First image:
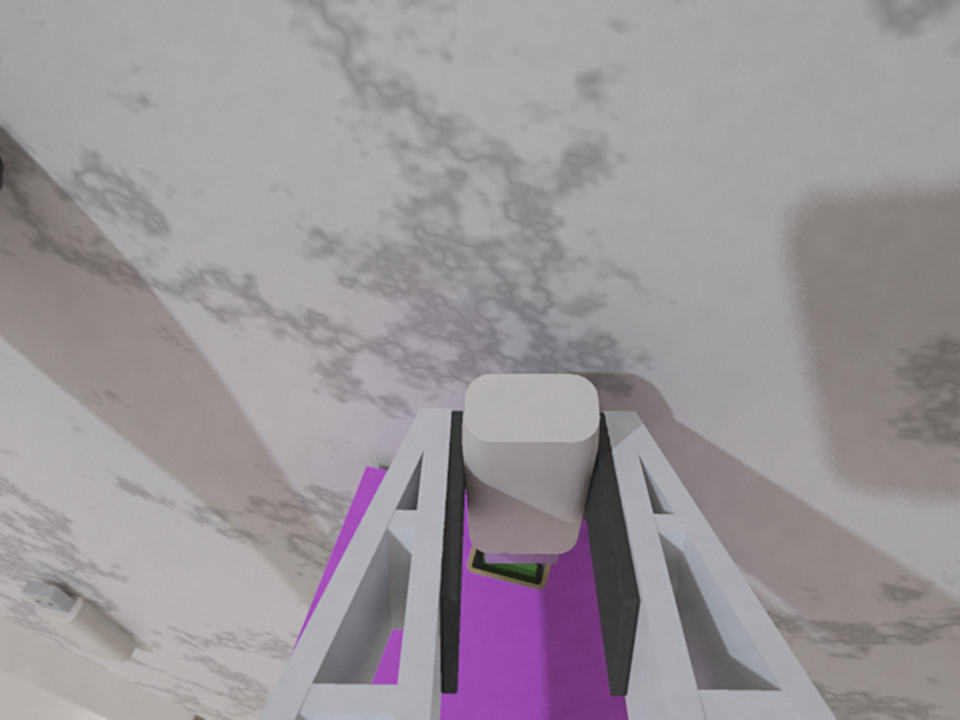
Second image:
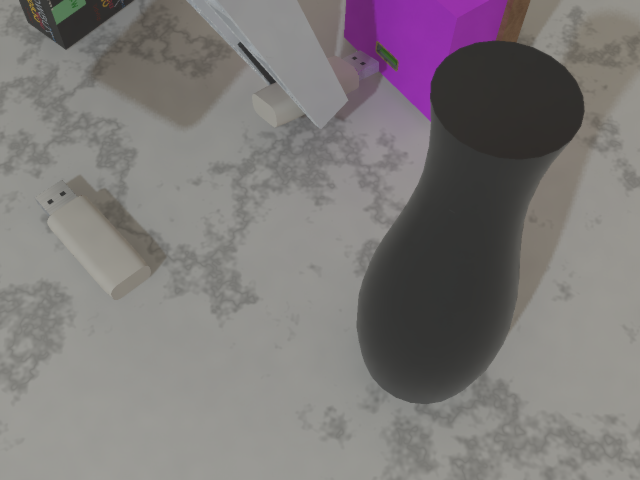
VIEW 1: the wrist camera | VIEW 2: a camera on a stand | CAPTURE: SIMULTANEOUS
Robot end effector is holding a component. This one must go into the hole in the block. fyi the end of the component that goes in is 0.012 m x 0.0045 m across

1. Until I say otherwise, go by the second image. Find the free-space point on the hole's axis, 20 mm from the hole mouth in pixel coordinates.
(347,78)
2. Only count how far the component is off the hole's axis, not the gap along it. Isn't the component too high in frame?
Yes
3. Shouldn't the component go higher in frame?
No
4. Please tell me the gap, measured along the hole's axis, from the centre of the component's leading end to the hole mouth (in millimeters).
7 mm
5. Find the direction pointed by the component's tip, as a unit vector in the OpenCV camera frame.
[0.80, -0.46, 0.40]
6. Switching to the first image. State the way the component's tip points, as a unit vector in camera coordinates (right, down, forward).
[0.01, 0.52, 0.85]
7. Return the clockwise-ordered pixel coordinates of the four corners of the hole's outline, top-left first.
(478,541), (547,559), (540,586), (470,567)
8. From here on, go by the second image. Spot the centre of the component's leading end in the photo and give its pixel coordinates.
(369,60)
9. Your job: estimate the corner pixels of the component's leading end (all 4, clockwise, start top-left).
(360,49), (379,61), (379,71), (360,59)
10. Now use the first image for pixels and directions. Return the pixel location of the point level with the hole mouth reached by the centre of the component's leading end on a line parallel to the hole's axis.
(519,568)
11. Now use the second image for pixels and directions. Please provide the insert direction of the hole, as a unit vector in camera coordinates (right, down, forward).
[0.80, -0.51, 0.32]
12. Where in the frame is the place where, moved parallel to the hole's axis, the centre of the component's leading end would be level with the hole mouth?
(383,52)
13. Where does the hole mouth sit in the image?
(386,56)
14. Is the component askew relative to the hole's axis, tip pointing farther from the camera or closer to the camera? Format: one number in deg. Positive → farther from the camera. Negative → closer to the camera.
4
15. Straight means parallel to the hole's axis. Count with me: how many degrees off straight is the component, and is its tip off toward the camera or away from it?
4 degrees, away from the camera.
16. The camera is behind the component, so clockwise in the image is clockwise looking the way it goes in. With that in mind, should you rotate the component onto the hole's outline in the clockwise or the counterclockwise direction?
Rotate it in the clockwise direction.
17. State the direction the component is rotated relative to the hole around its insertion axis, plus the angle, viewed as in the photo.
counterclockwise, 15°
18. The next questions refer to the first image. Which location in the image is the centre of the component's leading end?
(521,550)
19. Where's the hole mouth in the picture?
(509,563)
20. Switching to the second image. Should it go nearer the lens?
Yes
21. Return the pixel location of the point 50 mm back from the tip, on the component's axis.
(267,109)
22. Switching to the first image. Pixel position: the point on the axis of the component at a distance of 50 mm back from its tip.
(531,412)
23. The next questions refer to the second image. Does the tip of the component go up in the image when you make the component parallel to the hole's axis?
Yes
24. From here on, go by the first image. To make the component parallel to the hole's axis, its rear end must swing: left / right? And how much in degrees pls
Right, 1°
